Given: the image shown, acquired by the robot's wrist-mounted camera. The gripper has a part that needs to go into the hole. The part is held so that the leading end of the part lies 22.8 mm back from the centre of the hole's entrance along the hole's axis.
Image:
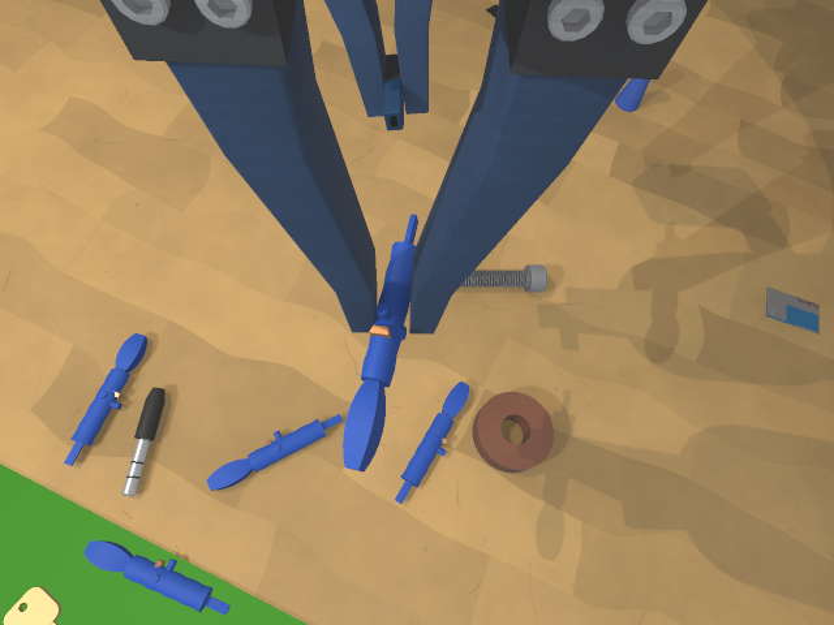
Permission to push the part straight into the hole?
Not yet. Tilt the part's rear end 11° right, pivoting on its leading end. Roll it 5° clockwise, as seen from its rear end. Move the part 7.1 mm left and 17.6 mm closer to the camera. Then push it straight in.
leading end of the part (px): (414, 217)
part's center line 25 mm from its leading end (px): (397, 287)
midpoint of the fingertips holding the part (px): (393, 312)
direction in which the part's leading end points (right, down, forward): [0.21, -0.91, 0.35]
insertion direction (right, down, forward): [0.01, -0.93, 0.38]
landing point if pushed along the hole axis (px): (414, 160)
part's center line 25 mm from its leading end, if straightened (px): (413, 288)
